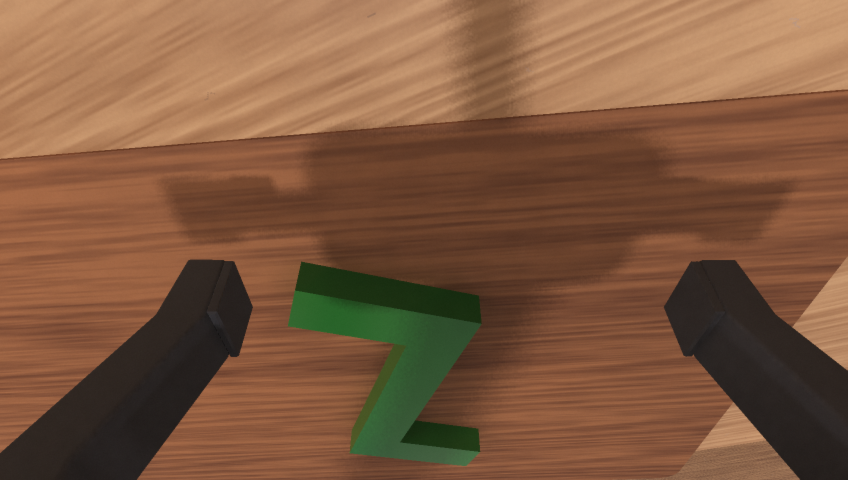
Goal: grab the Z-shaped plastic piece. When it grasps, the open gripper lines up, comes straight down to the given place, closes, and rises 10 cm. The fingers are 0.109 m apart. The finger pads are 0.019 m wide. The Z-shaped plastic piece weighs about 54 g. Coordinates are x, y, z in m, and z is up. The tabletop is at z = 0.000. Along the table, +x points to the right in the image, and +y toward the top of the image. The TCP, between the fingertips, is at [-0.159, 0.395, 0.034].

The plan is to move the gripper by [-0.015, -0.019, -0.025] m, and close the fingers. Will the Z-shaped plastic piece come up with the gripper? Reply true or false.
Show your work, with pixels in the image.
Open fingertips: [232, 258] and [578, 258]
Their height above the table: 0.009 m
Way in: clear.
Between the pads: nothing. They close 0.002 m to the side of it.
Answer: false
